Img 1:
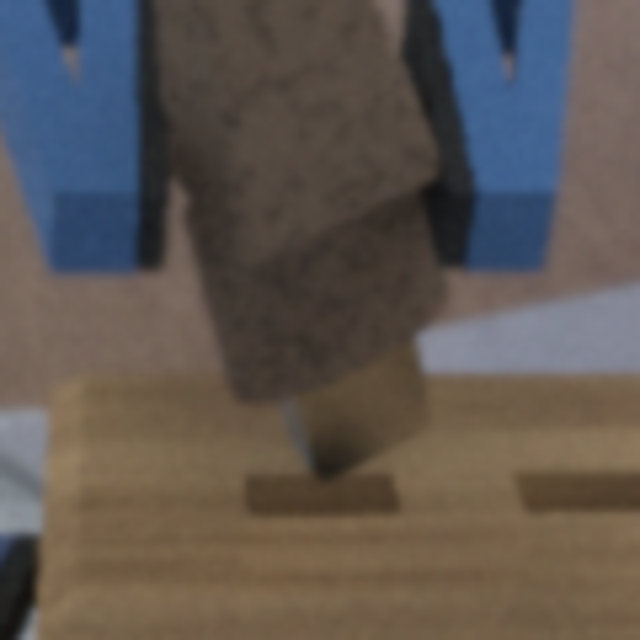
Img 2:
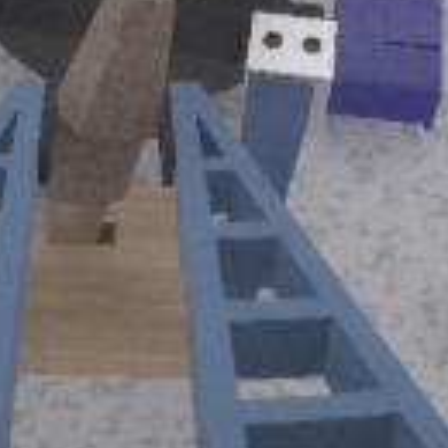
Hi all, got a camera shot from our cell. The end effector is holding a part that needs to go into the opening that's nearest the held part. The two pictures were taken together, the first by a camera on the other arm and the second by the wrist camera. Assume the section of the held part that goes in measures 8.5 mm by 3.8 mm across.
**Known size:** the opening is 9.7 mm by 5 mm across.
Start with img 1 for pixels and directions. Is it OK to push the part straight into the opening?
Not yet. Tilt the part's rear end 12° right and 17° to the far side, pivoting on its leading end. Roll it 21° clockwise, as seen from its rear end. Move the part 2.4 mm left and 3.3 mm to the near side. Then slide it straight in.
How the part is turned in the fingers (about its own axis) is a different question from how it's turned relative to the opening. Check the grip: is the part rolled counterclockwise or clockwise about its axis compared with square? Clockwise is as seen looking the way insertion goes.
Counterclockwise
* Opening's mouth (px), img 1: (322, 495)
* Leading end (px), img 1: (363, 441)
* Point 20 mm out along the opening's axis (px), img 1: (342, 207)
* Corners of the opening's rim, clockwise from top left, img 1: (243, 475), (393, 473), (402, 515), (247, 517)
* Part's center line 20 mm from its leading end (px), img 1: (312, 211)
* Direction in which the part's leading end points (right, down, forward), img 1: [0.11, 0.82, 0.57]
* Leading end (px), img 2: (67, 238)
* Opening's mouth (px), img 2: (86, 232)
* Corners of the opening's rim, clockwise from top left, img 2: (57, 220), (116, 222), (115, 245), (55, 243)
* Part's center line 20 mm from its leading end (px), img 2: (99, 137)
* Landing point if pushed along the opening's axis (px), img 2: (68, 246)
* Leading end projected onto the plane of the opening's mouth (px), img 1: (361, 470)
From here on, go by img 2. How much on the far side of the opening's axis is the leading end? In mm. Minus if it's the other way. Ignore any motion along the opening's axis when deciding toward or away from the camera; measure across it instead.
-2.8
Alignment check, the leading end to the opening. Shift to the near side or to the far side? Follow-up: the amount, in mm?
2.8 mm to the far side
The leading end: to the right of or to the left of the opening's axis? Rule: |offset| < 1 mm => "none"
Left
